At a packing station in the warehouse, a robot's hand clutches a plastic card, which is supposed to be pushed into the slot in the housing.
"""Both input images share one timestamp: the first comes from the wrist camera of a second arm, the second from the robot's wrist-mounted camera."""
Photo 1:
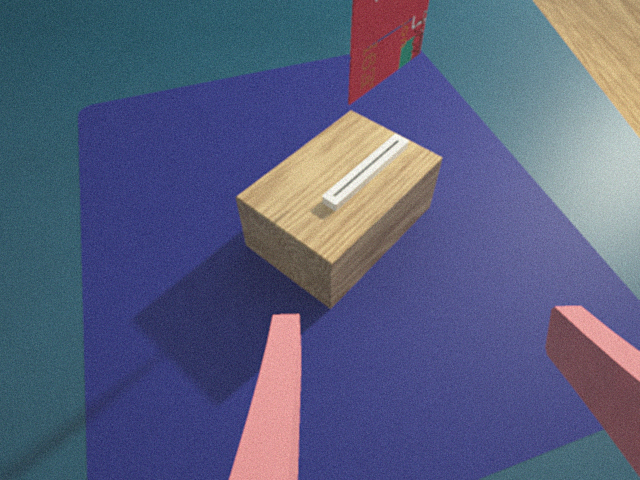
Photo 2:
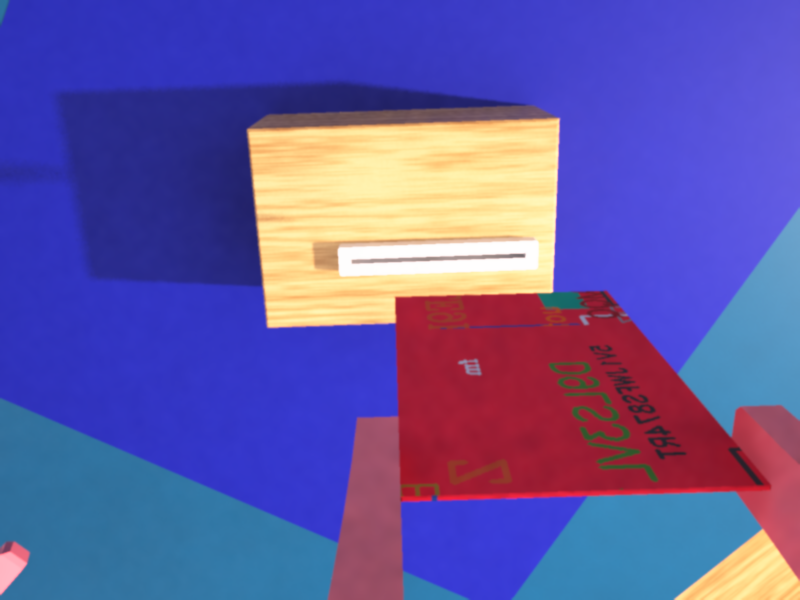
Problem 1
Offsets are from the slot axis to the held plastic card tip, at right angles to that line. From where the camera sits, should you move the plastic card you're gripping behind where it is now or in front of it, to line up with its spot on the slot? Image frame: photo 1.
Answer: In front

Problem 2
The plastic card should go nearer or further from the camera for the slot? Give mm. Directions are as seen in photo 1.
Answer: Nearer, 12.7 mm.

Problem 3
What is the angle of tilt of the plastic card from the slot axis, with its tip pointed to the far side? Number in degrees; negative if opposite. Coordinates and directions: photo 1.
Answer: 0.0
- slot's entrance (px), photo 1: [367, 167]
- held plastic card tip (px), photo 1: [386, 77]
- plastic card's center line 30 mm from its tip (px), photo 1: [393, 12]
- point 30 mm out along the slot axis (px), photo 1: [372, 120]
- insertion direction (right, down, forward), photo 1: [0.01, 0.61, 0.79]
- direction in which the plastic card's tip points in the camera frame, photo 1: [0.01, 0.61, 0.79]
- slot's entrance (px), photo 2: [438, 258]
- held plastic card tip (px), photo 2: [500, 295]
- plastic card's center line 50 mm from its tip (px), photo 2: [538, 383]
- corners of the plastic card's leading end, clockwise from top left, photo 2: [400, 296], [601, 290], [601, 293], [400, 299]
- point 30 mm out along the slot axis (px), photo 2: [445, 290]
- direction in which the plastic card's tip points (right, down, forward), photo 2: [-0.02, -0.34, 0.94]
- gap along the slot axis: 44.5 mm
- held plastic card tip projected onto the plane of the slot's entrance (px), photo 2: [480, 246]
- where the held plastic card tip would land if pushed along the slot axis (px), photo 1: [377, 151]

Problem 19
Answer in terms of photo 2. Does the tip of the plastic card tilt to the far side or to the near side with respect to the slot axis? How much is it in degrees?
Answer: 0.0 deg

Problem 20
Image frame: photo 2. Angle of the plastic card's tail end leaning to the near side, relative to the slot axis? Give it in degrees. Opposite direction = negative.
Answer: 0.0
